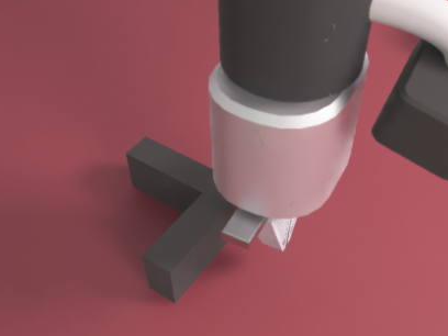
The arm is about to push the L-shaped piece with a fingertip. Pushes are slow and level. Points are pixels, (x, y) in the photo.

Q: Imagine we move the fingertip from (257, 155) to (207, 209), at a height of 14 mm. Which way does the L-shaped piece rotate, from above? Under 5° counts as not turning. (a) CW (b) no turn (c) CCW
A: a
